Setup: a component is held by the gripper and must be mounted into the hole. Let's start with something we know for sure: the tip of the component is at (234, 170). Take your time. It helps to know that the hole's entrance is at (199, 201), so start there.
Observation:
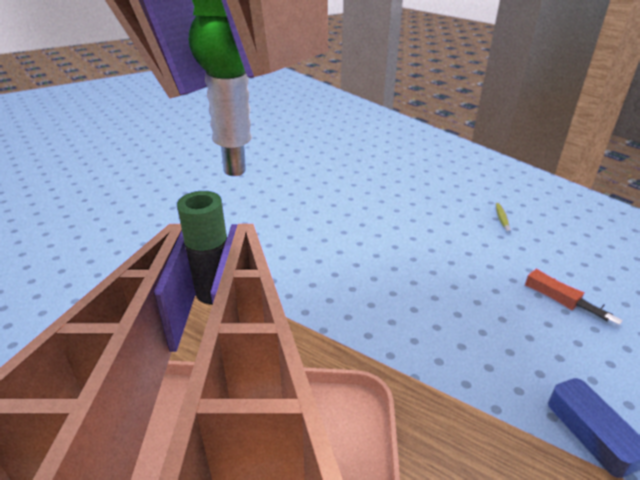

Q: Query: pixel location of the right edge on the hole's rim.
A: (212, 200)
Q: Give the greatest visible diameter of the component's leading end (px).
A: 23 px
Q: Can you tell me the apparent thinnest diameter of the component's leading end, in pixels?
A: 12 px
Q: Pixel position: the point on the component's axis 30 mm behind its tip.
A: (220, 7)
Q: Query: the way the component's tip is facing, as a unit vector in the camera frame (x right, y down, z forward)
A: [-0.05, 0.75, 0.66]
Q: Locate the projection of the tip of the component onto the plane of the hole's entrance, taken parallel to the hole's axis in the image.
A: (236, 182)
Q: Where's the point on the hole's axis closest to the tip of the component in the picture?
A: (197, 189)
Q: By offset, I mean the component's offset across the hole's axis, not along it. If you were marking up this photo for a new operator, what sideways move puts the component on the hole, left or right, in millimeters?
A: Left, 7.5 mm
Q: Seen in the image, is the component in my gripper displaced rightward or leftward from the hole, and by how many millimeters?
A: Rightward, 7.5 mm
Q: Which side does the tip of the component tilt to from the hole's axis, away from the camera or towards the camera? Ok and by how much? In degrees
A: Away, 5°
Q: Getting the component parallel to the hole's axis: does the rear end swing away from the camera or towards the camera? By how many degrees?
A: Away, 5°
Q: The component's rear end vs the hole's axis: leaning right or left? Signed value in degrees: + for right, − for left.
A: +1
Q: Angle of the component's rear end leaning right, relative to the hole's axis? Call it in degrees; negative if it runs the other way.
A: +1
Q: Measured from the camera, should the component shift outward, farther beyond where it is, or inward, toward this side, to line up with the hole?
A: Inward
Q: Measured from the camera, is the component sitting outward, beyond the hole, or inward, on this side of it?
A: Outward
